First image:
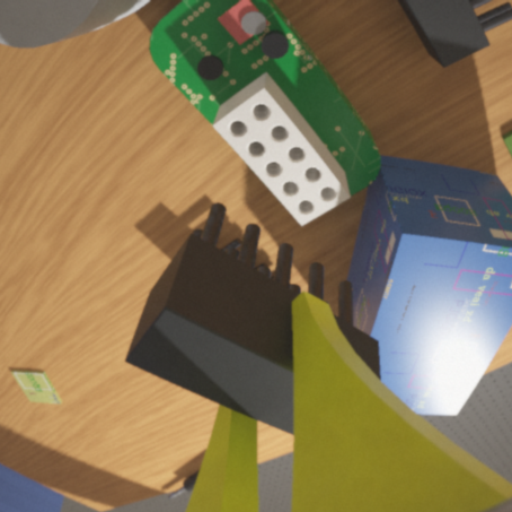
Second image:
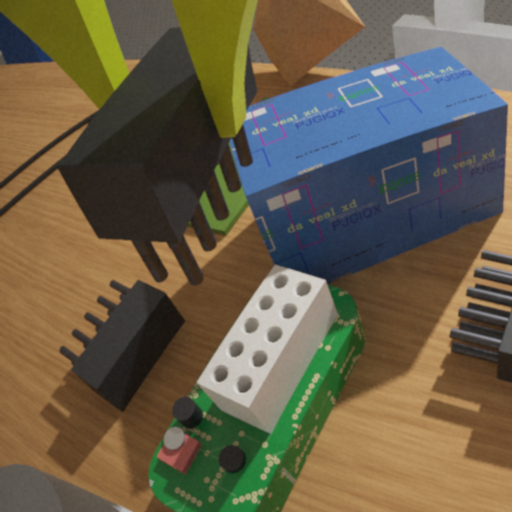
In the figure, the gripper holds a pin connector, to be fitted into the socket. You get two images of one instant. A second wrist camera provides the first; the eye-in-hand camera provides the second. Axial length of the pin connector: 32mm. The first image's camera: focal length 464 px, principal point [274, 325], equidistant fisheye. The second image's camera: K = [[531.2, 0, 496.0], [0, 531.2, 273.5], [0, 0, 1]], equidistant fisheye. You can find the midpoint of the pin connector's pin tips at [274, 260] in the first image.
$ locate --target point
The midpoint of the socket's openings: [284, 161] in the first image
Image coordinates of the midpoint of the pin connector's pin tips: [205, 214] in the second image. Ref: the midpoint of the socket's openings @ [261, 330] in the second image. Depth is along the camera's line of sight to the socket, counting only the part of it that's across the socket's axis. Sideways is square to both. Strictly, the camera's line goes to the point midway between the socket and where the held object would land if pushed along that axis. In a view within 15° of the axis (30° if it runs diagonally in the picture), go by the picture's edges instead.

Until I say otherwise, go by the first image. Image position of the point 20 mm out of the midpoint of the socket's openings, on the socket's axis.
[284, 197]
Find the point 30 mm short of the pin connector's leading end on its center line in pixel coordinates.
[257, 380]
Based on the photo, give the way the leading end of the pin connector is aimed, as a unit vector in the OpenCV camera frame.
[0.09, -0.75, 0.65]
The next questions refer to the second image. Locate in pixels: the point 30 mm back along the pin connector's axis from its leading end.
[160, 92]
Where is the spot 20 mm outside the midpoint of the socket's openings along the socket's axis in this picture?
[235, 283]
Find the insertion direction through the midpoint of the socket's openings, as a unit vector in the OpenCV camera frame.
[-0.02, 0.63, 0.77]
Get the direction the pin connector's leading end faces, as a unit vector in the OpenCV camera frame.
[-0.10, 0.60, 0.79]
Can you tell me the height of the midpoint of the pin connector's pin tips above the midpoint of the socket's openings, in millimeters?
44 mm
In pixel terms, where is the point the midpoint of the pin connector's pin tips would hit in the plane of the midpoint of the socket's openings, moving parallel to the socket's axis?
[267, 333]
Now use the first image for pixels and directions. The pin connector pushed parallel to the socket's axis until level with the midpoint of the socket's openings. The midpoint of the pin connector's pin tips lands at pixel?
[277, 165]
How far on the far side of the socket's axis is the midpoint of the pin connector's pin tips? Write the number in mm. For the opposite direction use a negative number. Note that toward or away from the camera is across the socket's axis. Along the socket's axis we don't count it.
1
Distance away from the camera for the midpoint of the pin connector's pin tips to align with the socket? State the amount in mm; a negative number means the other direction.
-1
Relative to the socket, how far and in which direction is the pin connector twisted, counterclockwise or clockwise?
It's twisted 18° counterclockwise.
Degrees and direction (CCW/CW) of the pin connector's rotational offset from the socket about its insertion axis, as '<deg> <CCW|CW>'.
18 CCW
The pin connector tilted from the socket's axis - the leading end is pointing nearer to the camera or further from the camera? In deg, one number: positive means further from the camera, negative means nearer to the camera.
-3
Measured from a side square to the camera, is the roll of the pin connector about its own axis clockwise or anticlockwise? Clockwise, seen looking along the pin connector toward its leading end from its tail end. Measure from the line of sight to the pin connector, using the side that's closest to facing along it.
clockwise
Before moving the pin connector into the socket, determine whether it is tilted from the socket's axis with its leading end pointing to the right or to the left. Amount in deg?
right, 4°
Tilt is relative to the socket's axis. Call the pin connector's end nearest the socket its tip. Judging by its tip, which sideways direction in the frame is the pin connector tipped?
Right
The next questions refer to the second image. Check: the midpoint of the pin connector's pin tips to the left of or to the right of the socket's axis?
right
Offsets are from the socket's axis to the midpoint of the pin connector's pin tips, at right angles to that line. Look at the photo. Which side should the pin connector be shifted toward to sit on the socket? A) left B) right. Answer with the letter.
A
